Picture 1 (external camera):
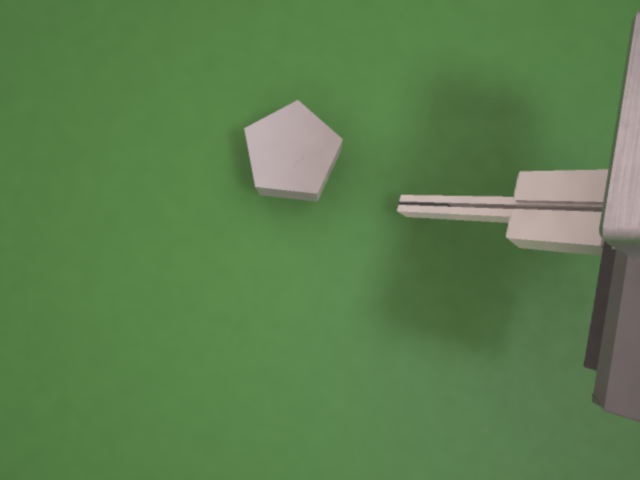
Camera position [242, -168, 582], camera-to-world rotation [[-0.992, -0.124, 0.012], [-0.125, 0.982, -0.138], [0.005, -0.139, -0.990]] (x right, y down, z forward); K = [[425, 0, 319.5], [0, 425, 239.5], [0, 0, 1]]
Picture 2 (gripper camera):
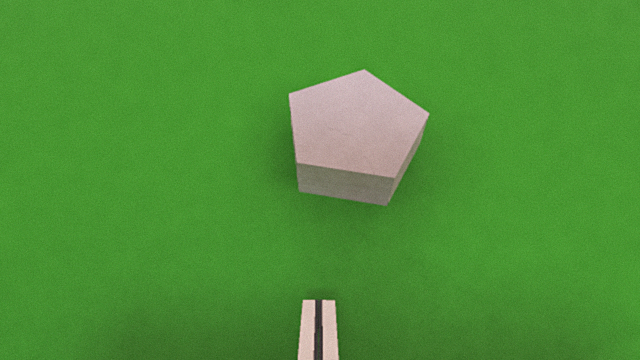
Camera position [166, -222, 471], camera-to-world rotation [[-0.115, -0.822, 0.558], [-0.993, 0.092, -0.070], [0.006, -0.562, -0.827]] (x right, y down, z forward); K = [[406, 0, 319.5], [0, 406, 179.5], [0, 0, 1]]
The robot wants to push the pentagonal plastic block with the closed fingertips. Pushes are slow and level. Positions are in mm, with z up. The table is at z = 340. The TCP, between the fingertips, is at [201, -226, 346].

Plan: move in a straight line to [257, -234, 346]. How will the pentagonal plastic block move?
It slides, and turns clockwise by about 10° (seen from above).

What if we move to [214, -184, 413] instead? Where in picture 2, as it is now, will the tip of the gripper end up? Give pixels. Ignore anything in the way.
[71, 160]

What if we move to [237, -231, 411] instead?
[324, 66]
